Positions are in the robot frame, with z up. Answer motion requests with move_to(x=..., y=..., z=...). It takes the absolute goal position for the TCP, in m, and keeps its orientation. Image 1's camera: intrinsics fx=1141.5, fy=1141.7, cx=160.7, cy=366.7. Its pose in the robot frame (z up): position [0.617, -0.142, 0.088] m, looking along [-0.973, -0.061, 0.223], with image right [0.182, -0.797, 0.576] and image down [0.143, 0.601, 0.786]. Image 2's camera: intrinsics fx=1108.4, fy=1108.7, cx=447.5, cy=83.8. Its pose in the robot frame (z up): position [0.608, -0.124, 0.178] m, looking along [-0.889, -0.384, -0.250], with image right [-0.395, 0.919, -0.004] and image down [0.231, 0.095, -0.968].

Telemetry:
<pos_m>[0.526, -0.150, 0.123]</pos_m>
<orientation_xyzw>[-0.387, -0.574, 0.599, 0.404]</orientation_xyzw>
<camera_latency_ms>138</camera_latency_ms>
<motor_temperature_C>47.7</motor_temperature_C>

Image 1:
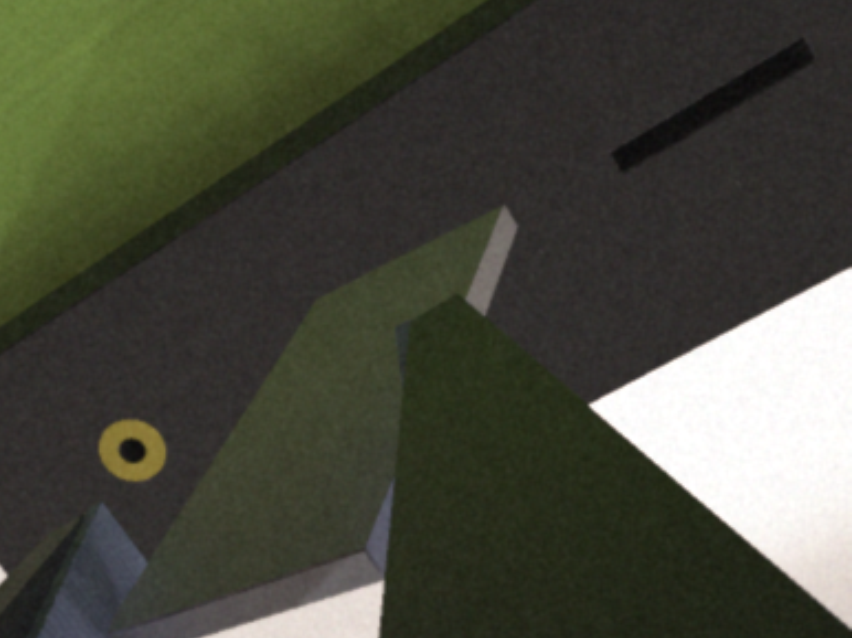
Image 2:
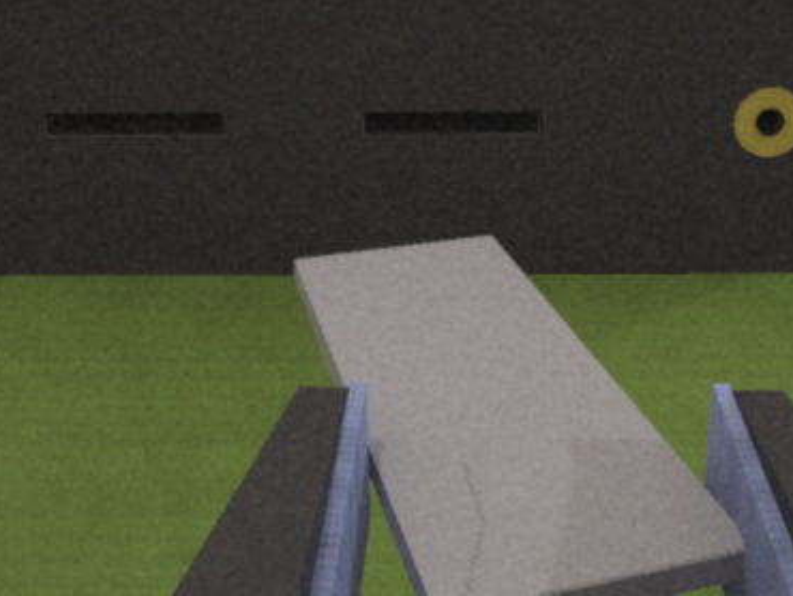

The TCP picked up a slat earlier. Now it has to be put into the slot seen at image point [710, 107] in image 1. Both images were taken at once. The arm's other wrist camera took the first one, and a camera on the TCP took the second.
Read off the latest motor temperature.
47.7 C
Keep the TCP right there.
move_to(x=0.526, y=-0.150, z=0.123)
